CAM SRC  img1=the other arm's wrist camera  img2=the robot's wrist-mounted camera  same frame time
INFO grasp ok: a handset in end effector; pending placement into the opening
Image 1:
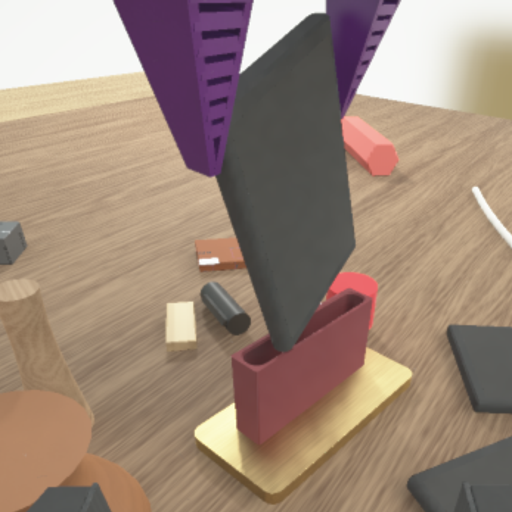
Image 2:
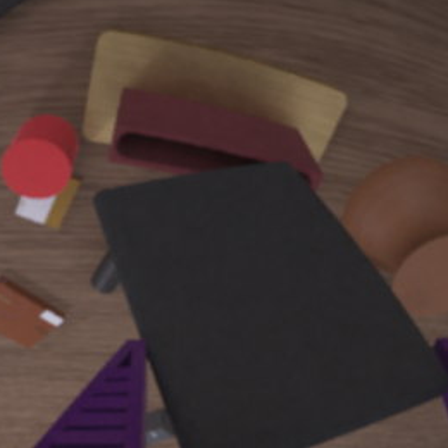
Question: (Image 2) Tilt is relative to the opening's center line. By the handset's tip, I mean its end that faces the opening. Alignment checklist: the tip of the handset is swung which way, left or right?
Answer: left
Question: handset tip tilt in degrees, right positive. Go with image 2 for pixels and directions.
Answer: -16
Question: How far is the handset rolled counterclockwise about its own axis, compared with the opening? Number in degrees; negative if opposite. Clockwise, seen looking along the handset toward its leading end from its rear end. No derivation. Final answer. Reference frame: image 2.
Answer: 14
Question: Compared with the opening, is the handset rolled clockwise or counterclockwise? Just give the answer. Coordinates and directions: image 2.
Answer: Counterclockwise
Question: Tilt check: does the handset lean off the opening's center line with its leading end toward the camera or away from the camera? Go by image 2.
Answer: Toward
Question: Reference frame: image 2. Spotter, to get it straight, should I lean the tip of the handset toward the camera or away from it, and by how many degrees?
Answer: Away from the camera, 7°
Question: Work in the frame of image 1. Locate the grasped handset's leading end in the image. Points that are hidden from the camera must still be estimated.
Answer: (318, 293)
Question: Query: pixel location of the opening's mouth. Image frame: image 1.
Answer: (308, 324)
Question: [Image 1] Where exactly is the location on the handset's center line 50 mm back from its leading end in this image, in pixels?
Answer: (297, 193)
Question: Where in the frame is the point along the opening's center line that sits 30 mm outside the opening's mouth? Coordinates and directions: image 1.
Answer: (311, 262)
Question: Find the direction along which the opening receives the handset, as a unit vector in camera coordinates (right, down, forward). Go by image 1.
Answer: [-0.05, 0.80, 0.60]
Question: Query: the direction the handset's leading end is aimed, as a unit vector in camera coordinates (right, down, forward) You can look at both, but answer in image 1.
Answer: [0.14, 0.63, 0.77]
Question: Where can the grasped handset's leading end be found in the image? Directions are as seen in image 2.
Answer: (197, 180)
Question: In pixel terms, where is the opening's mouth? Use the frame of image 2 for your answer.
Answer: (219, 164)
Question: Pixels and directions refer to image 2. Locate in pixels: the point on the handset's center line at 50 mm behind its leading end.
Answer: (261, 284)
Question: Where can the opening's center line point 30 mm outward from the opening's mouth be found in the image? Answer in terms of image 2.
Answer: (229, 210)
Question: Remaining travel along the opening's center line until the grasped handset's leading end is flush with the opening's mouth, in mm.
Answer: 11.3 mm
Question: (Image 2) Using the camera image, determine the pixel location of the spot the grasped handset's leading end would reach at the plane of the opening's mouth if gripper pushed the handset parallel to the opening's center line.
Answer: (195, 165)
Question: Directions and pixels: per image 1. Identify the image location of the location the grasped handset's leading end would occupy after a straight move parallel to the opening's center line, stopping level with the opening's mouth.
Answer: (316, 314)
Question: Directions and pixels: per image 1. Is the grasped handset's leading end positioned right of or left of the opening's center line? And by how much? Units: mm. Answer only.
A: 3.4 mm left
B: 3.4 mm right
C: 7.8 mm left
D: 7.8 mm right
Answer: B
